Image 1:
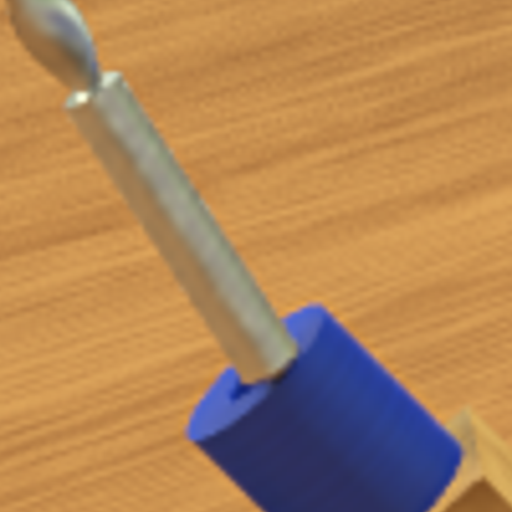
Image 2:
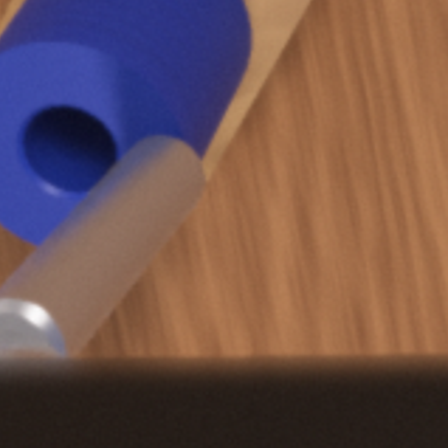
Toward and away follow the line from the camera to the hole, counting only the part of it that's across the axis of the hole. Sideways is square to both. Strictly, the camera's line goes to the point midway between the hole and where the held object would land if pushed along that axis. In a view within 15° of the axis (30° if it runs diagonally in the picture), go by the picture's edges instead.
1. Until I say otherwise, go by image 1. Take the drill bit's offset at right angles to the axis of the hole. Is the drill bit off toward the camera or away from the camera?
toward the camera
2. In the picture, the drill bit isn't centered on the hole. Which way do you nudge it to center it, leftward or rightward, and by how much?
Leftward, 2 mm
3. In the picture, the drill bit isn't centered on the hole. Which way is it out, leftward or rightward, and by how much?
Rightward, 2 mm
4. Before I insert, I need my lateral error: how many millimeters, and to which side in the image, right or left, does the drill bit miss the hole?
2 mm, right
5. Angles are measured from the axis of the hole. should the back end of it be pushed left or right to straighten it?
left
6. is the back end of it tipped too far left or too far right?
right
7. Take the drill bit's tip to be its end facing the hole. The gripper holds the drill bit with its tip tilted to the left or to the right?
The tip is tilted to the left.
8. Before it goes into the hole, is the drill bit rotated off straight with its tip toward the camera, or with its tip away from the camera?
It's rotated with its tip toward the camera.
